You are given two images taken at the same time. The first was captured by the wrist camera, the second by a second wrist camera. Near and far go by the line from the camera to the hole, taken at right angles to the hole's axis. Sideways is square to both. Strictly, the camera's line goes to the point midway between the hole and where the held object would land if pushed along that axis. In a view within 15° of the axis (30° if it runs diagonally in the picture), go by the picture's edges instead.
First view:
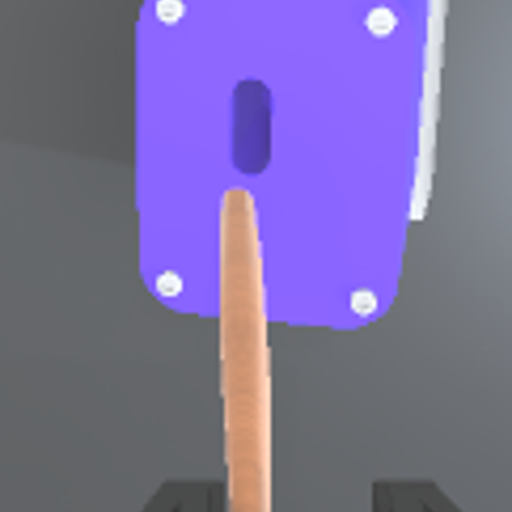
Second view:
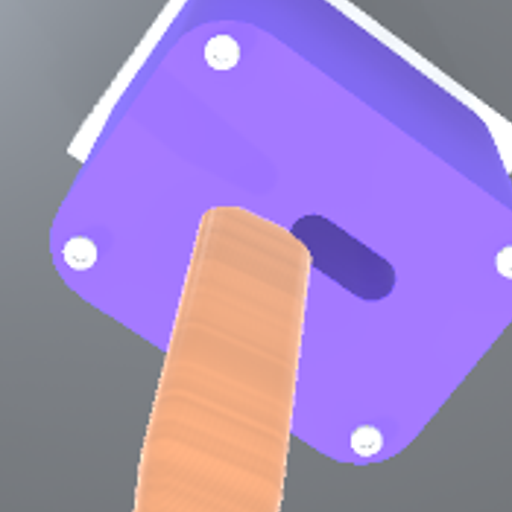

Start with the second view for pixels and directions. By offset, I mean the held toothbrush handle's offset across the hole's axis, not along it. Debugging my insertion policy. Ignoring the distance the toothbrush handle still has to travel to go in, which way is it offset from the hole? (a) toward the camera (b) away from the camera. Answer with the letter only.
a
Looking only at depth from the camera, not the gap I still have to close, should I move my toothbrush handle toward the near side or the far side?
Toward the far side.
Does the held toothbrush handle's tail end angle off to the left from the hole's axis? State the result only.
yes
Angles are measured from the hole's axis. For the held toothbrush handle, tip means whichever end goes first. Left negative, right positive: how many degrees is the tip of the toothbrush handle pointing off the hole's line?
3°
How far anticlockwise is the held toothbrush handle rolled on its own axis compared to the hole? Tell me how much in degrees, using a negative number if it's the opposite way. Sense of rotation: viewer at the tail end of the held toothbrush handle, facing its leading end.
9
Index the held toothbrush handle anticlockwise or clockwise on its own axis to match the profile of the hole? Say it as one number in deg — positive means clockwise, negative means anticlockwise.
9
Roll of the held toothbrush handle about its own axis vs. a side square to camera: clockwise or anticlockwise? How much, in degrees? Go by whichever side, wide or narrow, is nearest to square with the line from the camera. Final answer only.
16° clockwise
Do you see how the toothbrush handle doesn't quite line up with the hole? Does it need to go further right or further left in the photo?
It needs to go further right.
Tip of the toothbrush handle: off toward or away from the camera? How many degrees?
Toward, 10°
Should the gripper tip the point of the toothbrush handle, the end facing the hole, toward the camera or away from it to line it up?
Away from it
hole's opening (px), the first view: (251,127)
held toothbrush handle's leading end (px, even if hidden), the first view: (241,225)
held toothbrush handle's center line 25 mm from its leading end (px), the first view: (242,279)
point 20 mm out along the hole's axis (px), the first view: (229,166)
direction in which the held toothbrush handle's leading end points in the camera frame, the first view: [0.00, -0.33, 0.94]
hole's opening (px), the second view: (342,258)
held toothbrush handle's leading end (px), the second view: (258,227)
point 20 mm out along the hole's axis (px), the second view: (345,308)
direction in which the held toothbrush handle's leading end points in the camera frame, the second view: [0.00, -0.57, 0.82]
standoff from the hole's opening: 10.0 mm
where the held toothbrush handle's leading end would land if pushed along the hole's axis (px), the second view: (261,205)
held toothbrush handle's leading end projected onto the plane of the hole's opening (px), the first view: (251,203)
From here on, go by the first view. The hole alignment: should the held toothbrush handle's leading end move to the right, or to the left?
left
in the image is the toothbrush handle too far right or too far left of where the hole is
too far right
